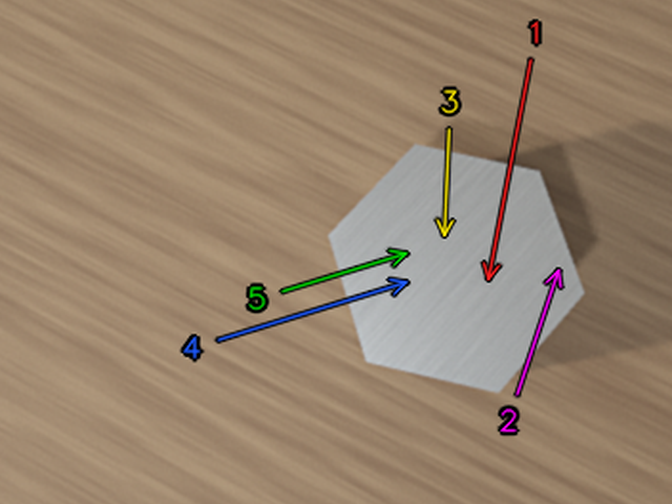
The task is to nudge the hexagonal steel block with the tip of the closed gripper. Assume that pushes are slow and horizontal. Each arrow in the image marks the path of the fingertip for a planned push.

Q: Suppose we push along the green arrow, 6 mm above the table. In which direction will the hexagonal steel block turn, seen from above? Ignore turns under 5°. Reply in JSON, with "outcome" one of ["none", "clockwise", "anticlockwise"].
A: {"outcome": "clockwise"}
